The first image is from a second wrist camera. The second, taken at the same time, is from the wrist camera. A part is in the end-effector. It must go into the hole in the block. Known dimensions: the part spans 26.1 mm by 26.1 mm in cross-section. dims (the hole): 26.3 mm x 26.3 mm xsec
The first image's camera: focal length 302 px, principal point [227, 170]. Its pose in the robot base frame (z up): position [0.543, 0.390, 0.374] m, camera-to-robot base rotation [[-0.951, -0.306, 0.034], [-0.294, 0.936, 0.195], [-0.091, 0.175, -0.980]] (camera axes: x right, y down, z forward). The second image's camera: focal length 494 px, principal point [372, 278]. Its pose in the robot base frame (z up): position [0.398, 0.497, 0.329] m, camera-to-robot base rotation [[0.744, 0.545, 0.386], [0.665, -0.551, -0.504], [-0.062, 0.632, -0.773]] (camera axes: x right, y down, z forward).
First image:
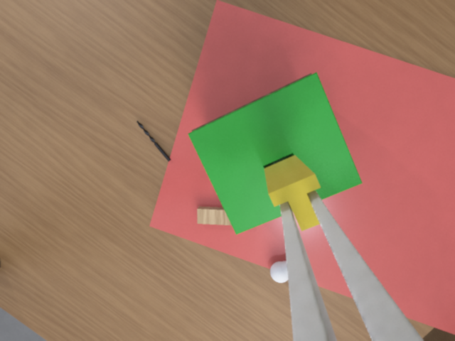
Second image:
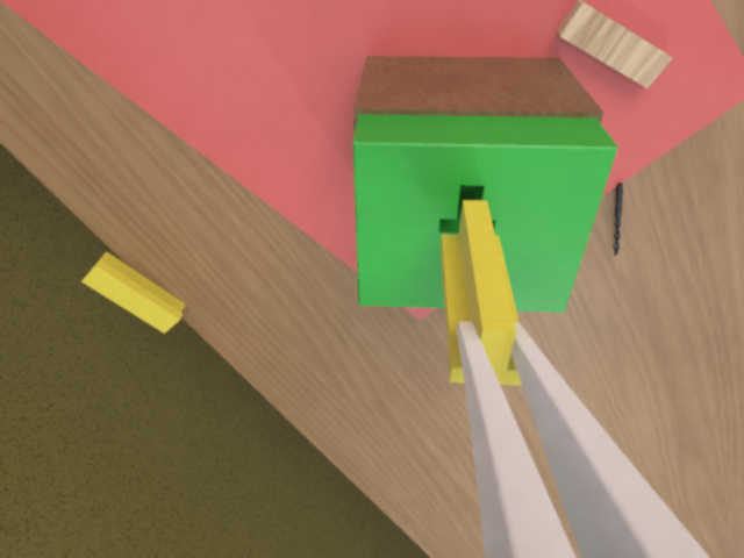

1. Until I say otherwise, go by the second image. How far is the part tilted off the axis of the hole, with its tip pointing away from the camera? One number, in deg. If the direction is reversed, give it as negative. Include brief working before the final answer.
Tip at [471, 225]
50 mm back along its center line: [483, 298]
If it were straight, that would be at [483, 298]
The difference has a component of 0.1 px away from the camera
At about 1.98 px/mm, that's 0.1 / 1.98 = 0.1 mm
Its back end leans asin(0.1 / 50) = 0° that way
Final answer: 0

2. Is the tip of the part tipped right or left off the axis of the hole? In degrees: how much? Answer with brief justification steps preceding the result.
Tip at [471, 225]
50 mm back along its center line: [483, 298]
If it were straight, that would be at [483, 298]
The difference has a component of 0.4 px left
At about 2.72 px/mm, that's 0.4 / 2.72 = 0.1 mm
Its back end leans asin(0.1 / 50) = 0° that way
Final answer: 0 degrees
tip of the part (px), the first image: [286, 176]
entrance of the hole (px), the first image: [284, 173]
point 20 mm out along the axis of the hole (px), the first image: [286, 178]
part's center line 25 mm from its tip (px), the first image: [289, 183]
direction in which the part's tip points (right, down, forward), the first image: [0.09, -0.17, 0.98]
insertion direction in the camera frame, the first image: [0.09, -0.18, 0.98]
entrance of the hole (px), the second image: [469, 210]
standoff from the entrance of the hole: 12.7 mm
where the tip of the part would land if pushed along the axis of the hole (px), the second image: [469, 210]
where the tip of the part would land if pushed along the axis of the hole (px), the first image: [284, 173]
